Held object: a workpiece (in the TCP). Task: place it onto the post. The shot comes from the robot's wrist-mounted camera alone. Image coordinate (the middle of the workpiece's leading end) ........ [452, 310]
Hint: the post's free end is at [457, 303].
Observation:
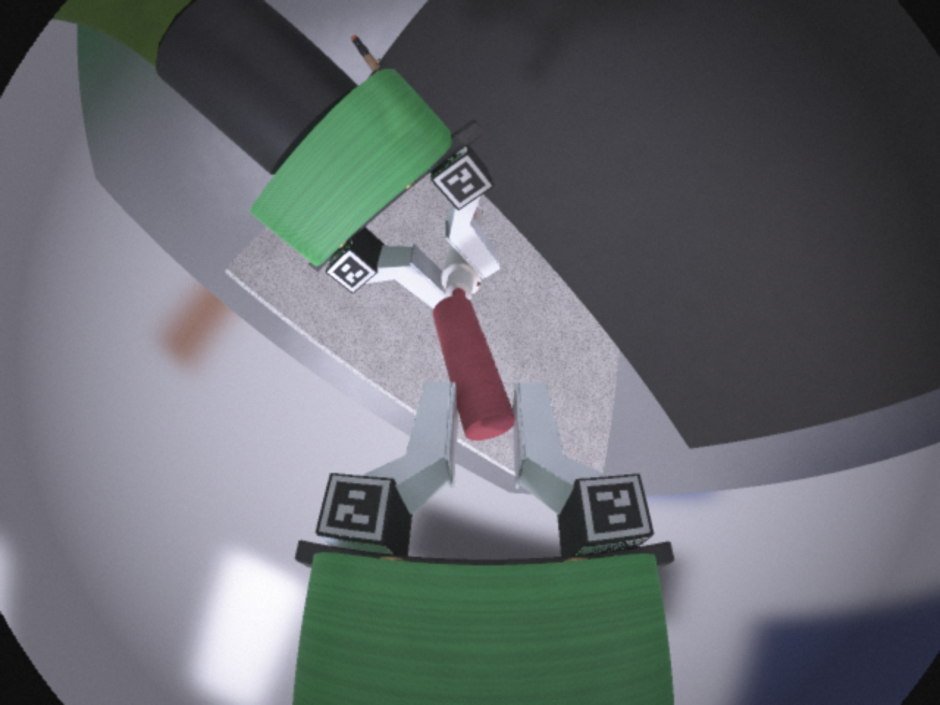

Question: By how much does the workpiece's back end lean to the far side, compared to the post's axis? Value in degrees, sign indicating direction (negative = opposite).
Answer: 8.9

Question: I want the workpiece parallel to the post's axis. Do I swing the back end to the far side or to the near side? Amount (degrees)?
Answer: Near side, 8.9°

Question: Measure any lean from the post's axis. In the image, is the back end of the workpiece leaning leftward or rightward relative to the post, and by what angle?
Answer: Rightward, 18.3°

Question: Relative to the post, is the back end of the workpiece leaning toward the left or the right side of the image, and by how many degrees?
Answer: Toward the right side, 18.3 degrees

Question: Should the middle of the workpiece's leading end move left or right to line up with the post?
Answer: Right

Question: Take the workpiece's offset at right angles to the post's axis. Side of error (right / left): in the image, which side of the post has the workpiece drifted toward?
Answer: Left

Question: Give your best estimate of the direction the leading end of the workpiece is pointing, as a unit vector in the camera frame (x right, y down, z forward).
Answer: [-0.27, -0.76, 0.59]

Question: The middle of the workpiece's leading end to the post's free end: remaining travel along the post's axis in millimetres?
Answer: 4.8 mm

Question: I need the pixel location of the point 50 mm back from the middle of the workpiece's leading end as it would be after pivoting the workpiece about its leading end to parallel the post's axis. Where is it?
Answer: [438, 408]

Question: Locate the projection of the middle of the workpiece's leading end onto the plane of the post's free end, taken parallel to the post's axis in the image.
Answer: [453, 304]
